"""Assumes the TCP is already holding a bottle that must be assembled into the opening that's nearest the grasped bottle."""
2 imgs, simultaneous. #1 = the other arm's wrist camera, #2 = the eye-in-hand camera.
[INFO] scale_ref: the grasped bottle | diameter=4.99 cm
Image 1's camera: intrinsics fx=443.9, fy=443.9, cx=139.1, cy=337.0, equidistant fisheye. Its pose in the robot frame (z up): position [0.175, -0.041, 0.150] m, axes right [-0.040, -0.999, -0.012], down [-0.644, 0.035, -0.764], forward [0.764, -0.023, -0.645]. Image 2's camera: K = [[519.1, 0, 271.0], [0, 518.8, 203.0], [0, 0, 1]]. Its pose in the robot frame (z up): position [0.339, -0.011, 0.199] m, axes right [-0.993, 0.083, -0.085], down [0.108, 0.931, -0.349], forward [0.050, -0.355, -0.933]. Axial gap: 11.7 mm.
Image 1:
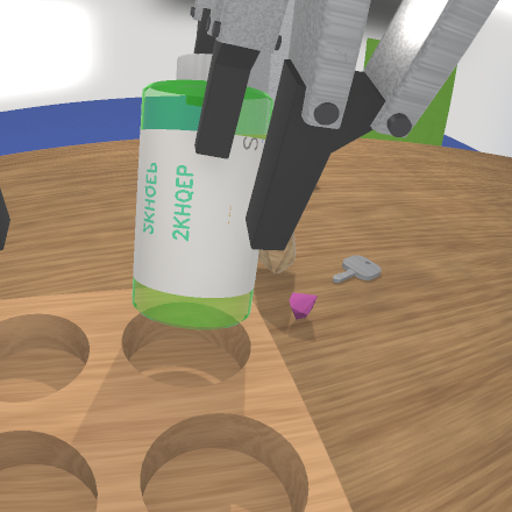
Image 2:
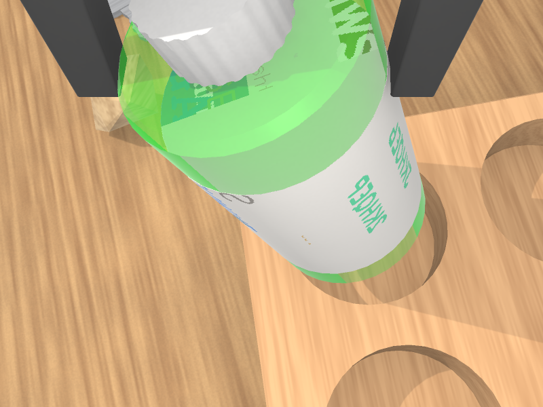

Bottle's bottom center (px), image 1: (190, 308)
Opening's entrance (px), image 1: (186, 340)
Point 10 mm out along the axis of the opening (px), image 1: (188, 321)
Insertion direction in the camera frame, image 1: [0.01, 0.76, 0.65]
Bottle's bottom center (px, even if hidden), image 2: (346, 209)
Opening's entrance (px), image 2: (364, 224)
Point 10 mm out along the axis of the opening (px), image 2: (367, 214)
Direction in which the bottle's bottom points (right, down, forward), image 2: [0.36, 0.37, 0.86]
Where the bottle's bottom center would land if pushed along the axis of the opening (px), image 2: (344, 220)
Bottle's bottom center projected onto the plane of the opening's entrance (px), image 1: (189, 329)
